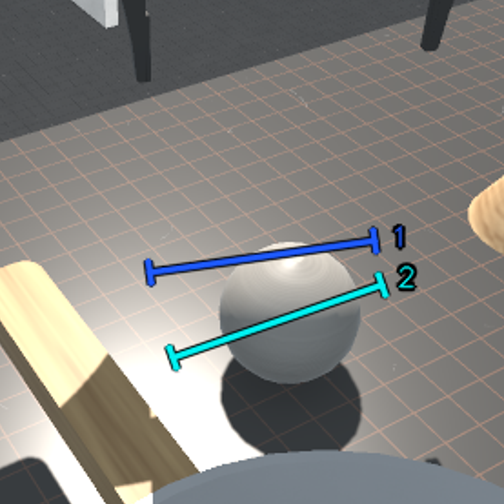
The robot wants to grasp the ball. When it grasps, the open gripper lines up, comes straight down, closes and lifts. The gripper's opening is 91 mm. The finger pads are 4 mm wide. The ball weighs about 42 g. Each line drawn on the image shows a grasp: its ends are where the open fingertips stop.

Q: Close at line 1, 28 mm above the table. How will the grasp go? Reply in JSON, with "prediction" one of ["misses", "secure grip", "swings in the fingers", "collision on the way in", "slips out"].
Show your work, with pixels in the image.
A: Open fingertips: (149, 272) and (374, 240)
Way in: clear.
Between the pads: nothing. They close 3 mm to the side of it.
Answer: {"prediction": "misses"}
